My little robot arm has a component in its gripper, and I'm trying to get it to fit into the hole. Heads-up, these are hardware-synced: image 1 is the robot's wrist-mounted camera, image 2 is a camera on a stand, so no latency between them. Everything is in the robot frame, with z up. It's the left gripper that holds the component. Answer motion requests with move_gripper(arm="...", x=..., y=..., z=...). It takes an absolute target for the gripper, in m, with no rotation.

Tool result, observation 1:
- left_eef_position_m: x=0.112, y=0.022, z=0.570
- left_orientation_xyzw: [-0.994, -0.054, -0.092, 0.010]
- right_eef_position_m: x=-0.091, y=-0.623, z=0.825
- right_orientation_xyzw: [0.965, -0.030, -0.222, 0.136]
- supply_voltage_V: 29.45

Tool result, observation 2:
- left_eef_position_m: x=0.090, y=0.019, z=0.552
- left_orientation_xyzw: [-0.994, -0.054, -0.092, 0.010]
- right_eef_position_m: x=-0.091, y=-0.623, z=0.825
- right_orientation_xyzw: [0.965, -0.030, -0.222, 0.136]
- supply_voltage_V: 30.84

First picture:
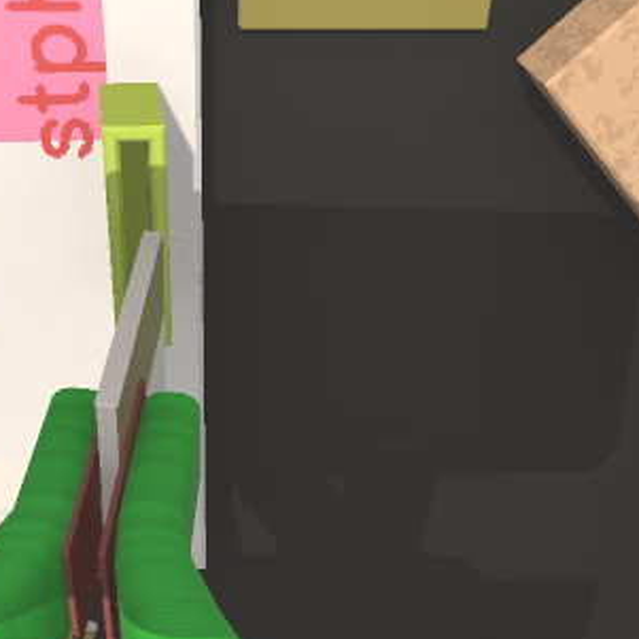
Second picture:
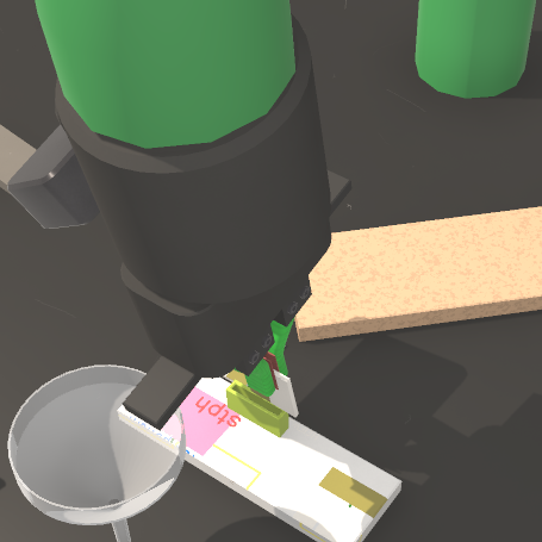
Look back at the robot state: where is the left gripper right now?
x=0.090, y=0.019, z=0.552

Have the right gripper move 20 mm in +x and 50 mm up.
move_gripper(arm="right", x=-0.071, y=-0.623, z=0.875)
